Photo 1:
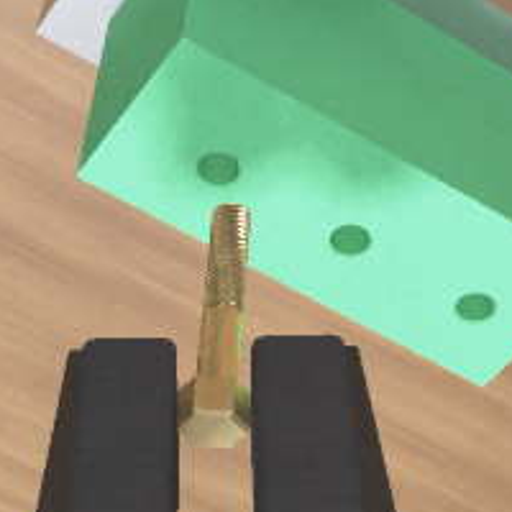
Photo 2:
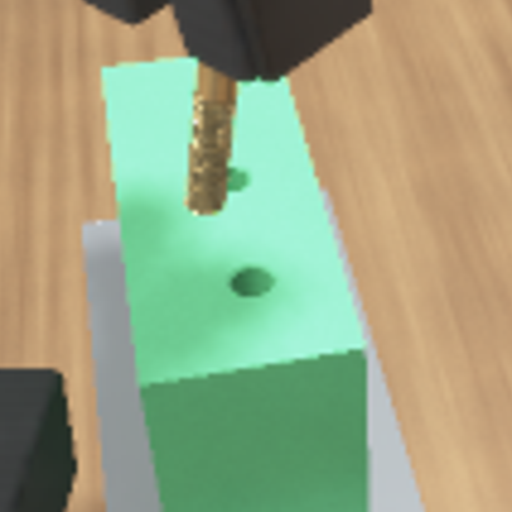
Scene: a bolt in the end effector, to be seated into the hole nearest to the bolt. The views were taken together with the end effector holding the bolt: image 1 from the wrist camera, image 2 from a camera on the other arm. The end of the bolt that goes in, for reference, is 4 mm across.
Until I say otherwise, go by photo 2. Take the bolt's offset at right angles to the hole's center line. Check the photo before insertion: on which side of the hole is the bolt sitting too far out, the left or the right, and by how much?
The left, 3.7 mm

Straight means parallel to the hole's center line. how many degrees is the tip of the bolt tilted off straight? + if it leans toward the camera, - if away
+7°

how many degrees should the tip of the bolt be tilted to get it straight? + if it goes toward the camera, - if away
-7°

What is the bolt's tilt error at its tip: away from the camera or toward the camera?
The tip is off by 7° toward the camera.

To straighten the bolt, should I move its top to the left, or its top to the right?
Top to the left

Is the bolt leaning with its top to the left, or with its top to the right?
Top to the right
